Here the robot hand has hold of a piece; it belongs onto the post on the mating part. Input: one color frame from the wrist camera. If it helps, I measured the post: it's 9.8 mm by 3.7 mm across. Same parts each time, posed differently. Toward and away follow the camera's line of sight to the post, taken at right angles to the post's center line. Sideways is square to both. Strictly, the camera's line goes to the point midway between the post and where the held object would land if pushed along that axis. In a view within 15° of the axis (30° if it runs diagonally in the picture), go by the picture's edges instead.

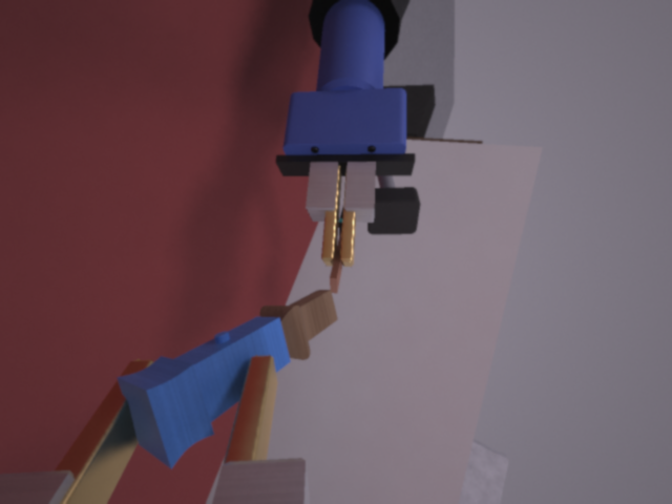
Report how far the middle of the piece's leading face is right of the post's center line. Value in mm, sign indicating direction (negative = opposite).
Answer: -1
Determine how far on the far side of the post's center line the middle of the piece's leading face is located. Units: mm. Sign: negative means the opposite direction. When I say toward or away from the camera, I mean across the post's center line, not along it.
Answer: -4
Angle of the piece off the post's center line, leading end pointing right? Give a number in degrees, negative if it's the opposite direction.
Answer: +30
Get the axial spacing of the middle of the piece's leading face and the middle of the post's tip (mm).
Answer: 18

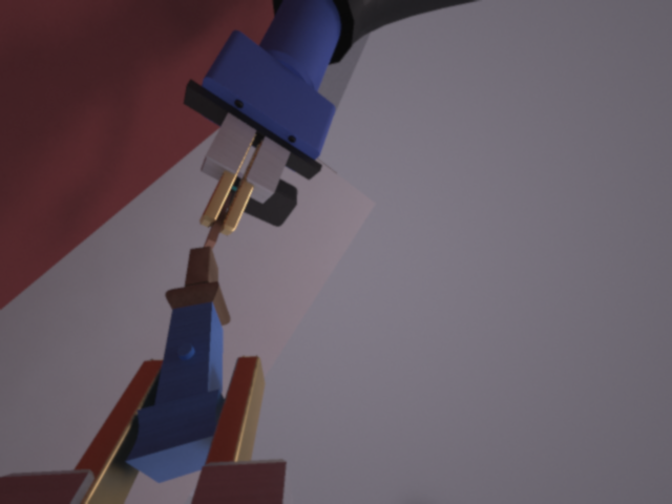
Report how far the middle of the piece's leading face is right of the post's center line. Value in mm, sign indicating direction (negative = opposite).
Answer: 0
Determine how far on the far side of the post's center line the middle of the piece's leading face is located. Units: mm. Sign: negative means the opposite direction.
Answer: -4
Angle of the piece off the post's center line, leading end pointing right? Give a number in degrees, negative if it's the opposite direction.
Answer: -8
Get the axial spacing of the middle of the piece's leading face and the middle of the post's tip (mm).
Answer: 14

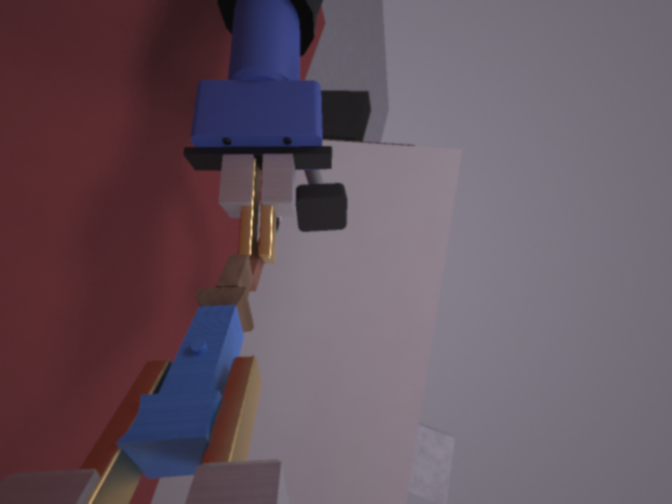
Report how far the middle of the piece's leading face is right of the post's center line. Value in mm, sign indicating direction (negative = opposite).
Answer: -6
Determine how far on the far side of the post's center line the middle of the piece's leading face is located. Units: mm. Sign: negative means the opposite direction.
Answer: -9
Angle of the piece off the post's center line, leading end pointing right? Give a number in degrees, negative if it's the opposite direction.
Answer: -1
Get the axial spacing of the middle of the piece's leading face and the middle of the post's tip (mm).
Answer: 2

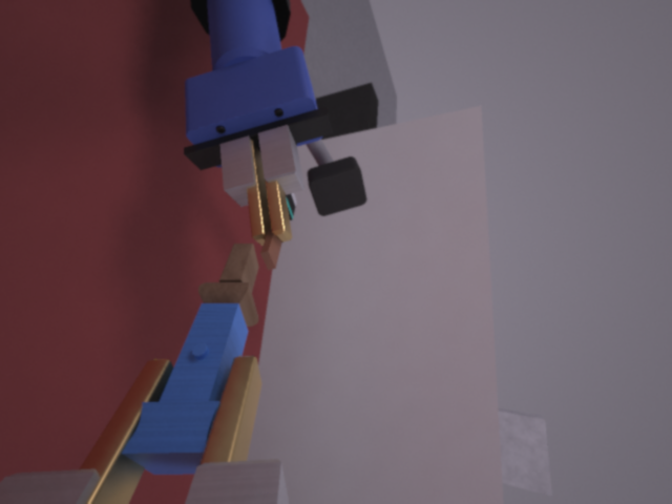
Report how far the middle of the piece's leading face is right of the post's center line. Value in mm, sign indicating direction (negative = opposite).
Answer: -10
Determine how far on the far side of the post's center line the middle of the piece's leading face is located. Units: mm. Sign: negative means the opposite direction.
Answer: 0
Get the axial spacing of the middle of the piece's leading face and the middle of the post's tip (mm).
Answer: 2

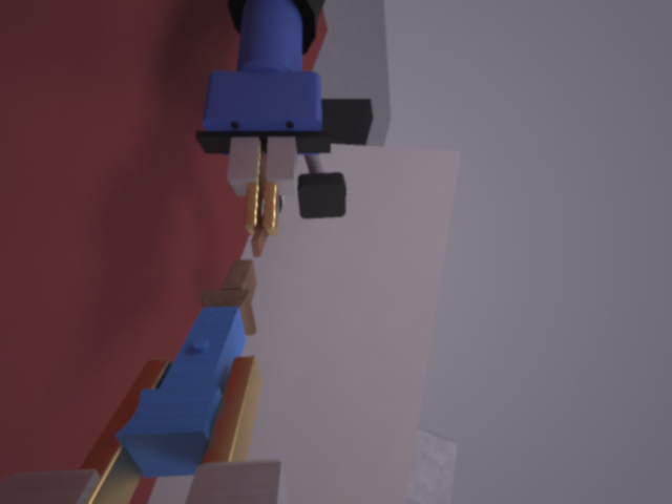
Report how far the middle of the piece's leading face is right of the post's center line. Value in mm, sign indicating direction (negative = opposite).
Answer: 0
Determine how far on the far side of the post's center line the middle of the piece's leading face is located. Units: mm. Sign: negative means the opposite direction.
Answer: 0
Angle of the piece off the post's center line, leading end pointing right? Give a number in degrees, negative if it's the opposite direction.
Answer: 0
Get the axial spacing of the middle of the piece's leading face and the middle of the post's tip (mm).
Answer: 22

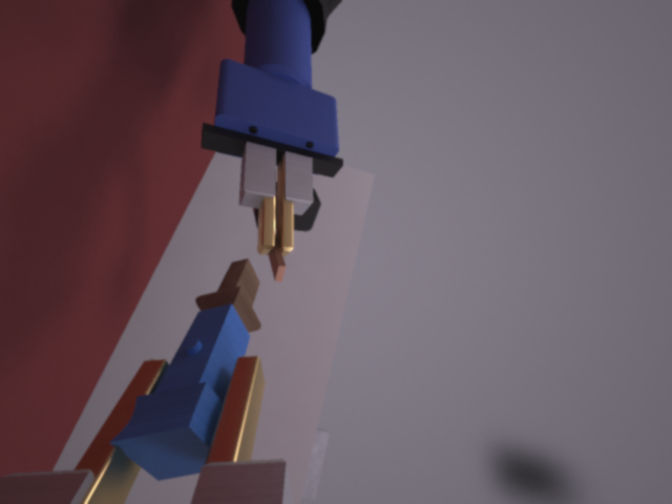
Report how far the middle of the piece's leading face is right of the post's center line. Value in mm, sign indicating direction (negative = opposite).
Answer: -16
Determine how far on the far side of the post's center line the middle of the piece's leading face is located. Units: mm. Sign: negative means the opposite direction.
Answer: -8
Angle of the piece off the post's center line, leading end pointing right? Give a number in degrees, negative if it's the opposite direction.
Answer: +16
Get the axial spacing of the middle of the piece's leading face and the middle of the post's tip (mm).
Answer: 4

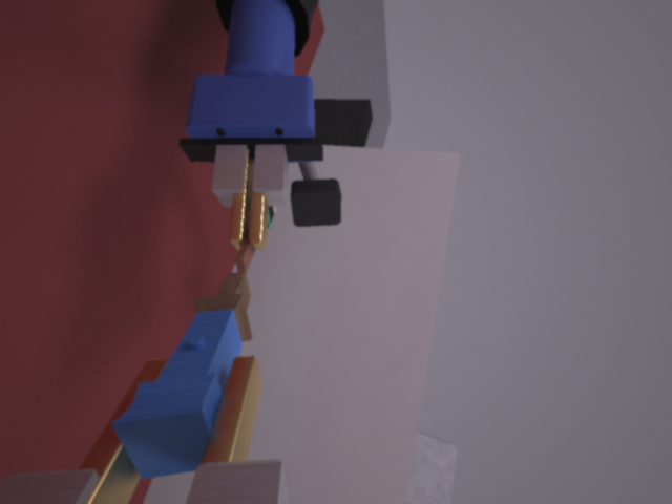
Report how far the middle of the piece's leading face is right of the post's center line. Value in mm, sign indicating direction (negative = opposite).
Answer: +3
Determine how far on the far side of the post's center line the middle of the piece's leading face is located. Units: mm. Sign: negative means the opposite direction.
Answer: +4
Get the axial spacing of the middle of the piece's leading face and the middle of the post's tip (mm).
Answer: 10
